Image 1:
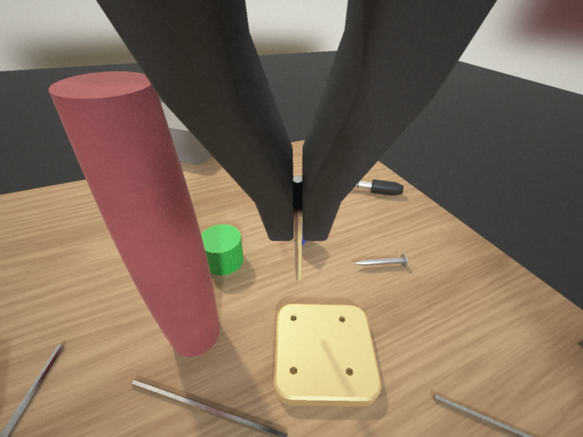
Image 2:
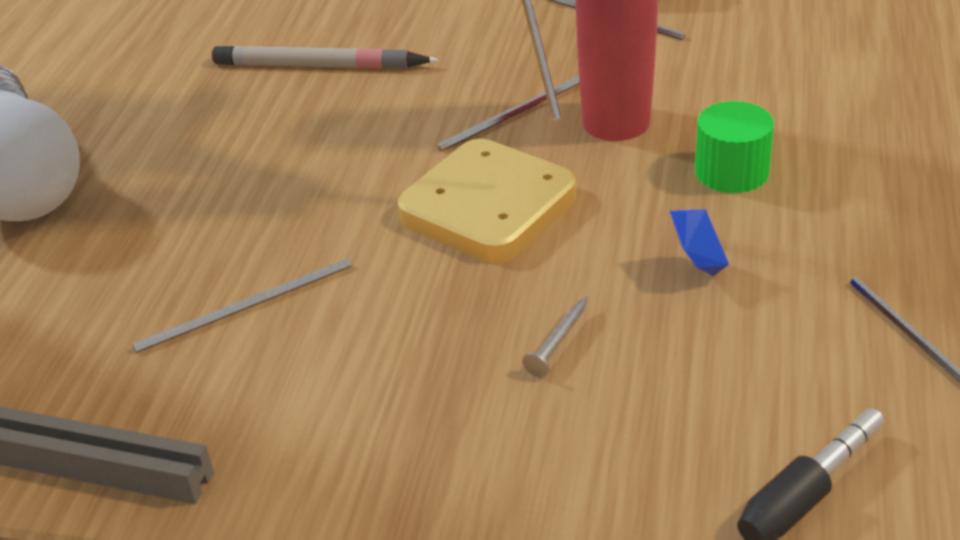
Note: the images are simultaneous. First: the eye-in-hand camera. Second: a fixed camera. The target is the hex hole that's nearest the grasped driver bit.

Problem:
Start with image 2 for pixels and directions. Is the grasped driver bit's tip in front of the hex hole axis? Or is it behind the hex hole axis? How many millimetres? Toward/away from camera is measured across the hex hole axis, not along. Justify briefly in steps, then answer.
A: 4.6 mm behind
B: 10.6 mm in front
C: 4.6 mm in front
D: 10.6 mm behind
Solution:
Image 2: tip at [556, 118], hex hole at [547, 177]
Image 1: tip at [298, 278], hex hole at [293, 318]
Let g be the gap along the axis, d the offset away from image 2's camera, and s the offset to the right in image 2
s ≈ 3.9 mm
In image 2 it looks 19.6 mm out along the axis: 0.81 g + 0.58 d = 19.6
In image 1 it looks 18.9 mm out along the axis: 0.5 g - 0.55 d + 0.67 s = 18.9
Solving: g = 27.5 mm, d = -4.6 mm
Answer: C
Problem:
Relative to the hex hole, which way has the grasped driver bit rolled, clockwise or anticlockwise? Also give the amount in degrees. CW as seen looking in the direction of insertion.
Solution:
Can't tell exactly from this view: probably between 26 degrees clockwise and 16 degrees anticlockwise. I'd look again from closer, or from another side.
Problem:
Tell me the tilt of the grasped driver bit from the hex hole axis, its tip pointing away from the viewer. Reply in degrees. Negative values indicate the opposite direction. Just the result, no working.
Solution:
-13
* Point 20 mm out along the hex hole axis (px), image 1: [295, 297]
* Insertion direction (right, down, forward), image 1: [-0.03, 0.76, 0.65]
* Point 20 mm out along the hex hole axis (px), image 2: [545, 129]
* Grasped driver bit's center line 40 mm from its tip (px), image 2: [527, 5]
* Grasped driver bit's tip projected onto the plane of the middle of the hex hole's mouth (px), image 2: [558, 184]
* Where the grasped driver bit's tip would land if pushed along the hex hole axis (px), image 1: [296, 308]
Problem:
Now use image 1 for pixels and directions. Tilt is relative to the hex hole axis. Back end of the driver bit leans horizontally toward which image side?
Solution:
Left
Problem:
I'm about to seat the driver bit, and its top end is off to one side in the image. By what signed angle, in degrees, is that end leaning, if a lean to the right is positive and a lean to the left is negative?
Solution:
-2°
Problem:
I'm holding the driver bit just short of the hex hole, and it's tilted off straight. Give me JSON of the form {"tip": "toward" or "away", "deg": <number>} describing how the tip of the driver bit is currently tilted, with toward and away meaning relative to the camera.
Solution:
{"tip": "away", "deg": 17}
